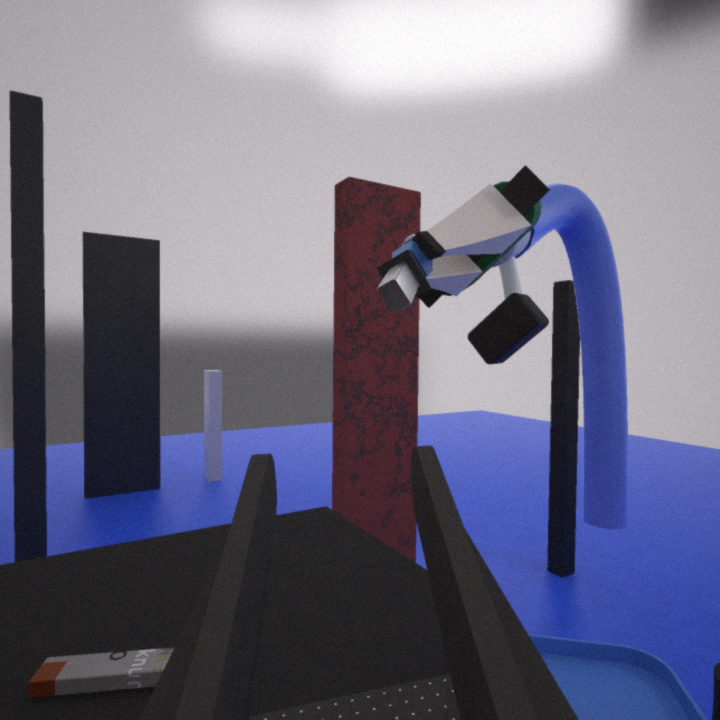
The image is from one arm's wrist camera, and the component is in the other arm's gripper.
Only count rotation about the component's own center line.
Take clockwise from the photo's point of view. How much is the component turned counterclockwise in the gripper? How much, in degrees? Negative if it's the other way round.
-17
